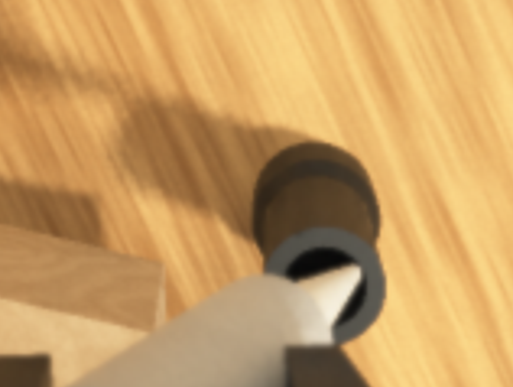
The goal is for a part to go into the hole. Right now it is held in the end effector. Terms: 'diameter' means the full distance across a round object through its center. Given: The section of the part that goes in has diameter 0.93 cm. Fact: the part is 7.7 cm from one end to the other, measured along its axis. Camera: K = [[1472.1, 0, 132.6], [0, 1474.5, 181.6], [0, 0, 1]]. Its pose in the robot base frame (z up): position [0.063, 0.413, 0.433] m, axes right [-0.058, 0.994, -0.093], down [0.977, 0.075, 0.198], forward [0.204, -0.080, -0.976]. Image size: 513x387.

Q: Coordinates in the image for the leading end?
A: (353, 272)

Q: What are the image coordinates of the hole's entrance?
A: (324, 287)

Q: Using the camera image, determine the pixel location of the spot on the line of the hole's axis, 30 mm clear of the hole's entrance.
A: (333, 358)

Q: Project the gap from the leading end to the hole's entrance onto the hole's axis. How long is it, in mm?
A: 13 mm

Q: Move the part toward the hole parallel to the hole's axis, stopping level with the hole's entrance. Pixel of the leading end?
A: (348, 246)

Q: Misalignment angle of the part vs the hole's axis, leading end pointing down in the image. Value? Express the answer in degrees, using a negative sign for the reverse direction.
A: 1.9

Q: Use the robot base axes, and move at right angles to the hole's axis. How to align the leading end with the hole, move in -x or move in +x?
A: +x

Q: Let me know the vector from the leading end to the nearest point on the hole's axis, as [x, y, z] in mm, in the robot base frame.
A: [5.9, -2.7, 0.0]

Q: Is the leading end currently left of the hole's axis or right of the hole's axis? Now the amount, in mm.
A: Right, 3 mm

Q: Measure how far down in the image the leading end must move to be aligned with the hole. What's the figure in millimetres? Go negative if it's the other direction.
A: 6

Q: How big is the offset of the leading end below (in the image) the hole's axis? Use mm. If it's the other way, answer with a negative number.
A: -6

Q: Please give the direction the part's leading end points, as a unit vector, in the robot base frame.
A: [0.02, 0.31, -0.95]

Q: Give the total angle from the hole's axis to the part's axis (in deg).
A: 18.1 degrees
